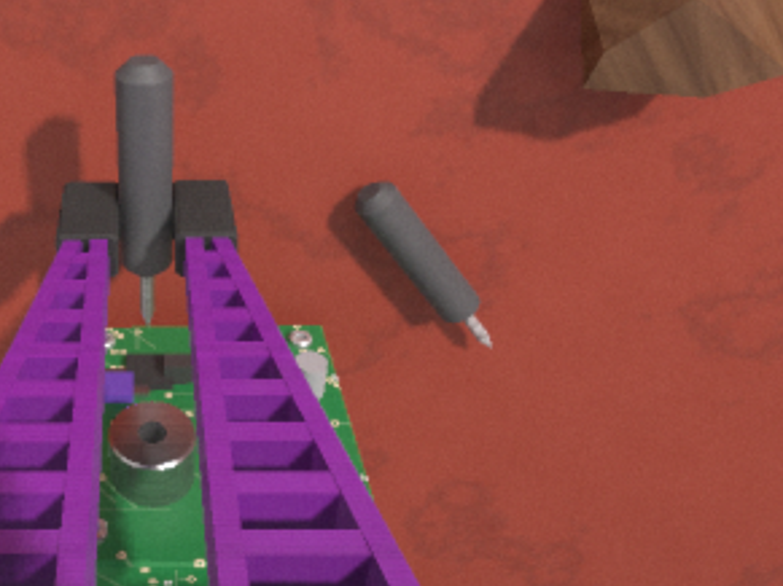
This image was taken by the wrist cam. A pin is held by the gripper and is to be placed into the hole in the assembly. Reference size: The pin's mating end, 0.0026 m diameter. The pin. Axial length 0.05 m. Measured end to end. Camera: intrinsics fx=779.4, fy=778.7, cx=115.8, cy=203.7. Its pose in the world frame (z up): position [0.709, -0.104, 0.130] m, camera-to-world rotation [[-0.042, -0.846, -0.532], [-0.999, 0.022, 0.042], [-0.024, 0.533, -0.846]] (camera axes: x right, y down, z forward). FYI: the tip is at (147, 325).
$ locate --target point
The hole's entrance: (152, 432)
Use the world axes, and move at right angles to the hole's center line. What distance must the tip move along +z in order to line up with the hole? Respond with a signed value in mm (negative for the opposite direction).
17
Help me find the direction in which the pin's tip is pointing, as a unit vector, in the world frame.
[-1.00, 0.01, 0.00]
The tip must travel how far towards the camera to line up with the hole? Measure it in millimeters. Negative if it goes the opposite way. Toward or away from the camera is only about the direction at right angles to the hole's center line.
17
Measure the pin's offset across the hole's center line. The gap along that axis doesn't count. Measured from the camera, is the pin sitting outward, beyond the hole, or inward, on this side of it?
Outward
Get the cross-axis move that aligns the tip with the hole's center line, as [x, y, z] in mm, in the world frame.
[0.0, -0.5, 16.6]
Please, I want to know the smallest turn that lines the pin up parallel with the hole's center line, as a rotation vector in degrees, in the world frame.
[0, 0, 0]
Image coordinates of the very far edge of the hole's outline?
(152, 421)
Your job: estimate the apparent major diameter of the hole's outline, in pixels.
29 px
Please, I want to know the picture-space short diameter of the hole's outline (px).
22 px
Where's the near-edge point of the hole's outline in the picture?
(152, 443)
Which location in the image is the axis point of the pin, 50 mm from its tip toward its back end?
(143, 60)
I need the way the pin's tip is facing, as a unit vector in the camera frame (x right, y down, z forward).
[0.03, 0.85, 0.53]
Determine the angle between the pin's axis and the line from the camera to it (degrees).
49°
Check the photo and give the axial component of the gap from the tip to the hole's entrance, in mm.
9 mm
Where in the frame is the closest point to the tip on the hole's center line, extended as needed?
(151, 394)
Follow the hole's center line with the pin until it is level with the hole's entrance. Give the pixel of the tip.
(148, 361)
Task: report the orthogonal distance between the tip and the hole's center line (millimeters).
17 mm
